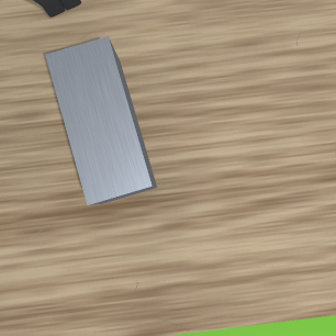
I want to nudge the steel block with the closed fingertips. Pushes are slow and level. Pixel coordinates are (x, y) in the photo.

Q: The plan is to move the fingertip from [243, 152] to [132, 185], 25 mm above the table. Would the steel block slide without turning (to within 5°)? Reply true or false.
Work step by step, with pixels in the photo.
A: In the photo, it goes mostly left.
The center of mass is at [105, 126]. Projected to the push's height, it's at [101, 122].
The push's line passes below the center of mass.
Pushing left, below the center of mass, turns it clockwise.
Answer: false
